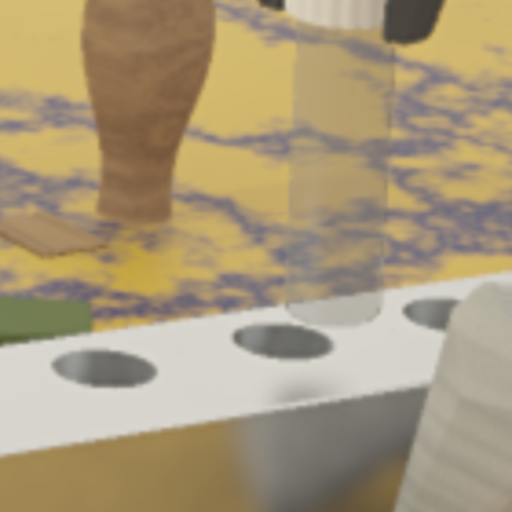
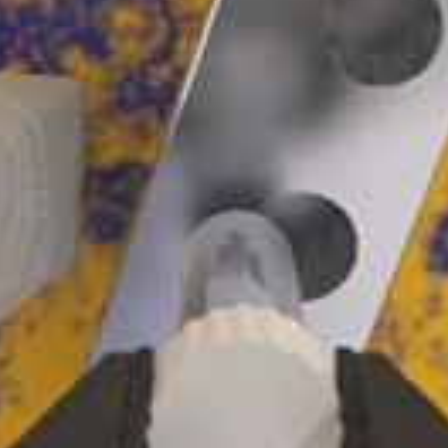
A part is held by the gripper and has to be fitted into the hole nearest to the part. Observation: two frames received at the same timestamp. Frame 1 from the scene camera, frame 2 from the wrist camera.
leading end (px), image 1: (332,311)
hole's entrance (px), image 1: (283,341)
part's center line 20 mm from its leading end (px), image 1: (338,187)
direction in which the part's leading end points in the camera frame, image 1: [-0.01, 0.92, 0.39]
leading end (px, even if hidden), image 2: (237,263)
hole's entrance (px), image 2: (300,247)
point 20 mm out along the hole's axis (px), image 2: (306,298)
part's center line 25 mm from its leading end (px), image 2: (240,321)
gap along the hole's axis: 7.4 mm
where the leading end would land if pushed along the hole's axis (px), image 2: (237,245)
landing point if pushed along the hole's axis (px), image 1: (327,357)
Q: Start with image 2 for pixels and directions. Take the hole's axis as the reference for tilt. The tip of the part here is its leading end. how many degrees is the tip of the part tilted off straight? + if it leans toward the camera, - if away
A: -3°
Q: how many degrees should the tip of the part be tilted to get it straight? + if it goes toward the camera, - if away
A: +3°
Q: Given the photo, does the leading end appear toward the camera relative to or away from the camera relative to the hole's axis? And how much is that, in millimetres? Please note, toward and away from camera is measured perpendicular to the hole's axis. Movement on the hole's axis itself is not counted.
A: toward, 0.7 mm
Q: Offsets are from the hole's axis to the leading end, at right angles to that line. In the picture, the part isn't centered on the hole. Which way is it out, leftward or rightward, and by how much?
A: Leftward, 8.5 mm
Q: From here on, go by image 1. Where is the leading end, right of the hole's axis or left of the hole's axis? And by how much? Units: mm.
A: right, 6.9 mm
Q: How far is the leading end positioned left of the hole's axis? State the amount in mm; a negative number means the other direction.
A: -6.9
